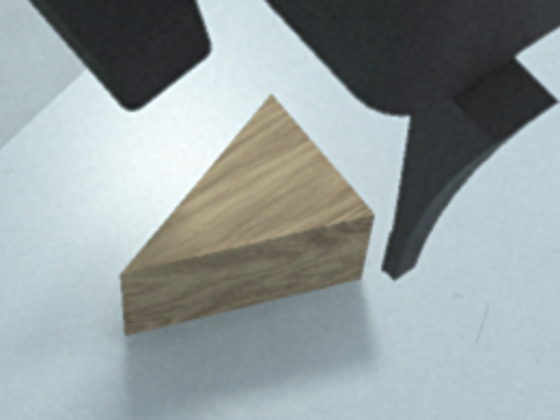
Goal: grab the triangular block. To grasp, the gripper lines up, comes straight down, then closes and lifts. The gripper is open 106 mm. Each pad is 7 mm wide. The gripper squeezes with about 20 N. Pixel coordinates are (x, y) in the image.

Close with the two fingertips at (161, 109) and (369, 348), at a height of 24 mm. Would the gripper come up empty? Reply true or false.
false
